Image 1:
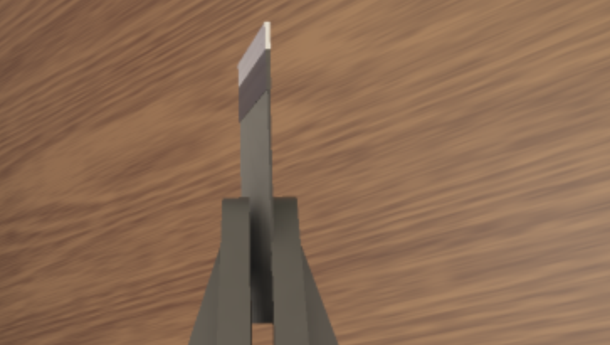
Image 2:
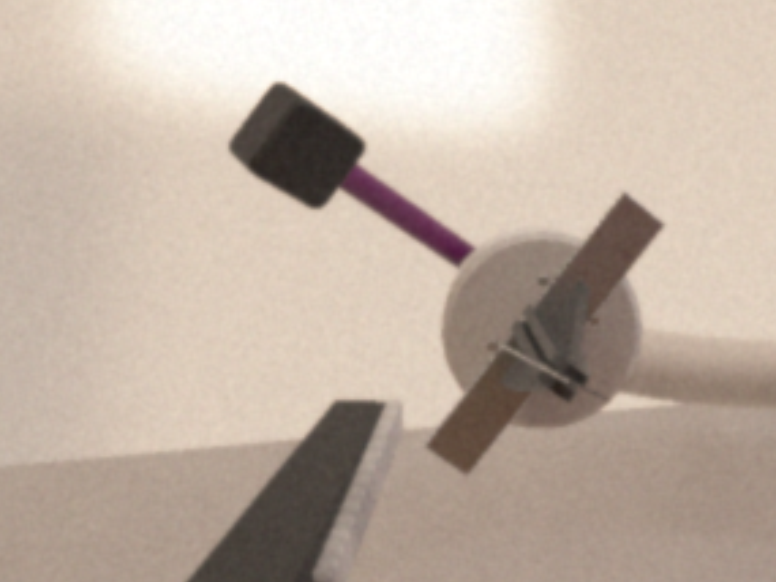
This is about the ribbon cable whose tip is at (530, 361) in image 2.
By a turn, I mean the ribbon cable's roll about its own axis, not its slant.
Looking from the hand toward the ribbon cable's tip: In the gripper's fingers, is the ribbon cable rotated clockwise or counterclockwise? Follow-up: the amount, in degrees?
11° clockwise
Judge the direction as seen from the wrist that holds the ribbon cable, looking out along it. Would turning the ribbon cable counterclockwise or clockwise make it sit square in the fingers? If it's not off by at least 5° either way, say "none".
Counterclockwise
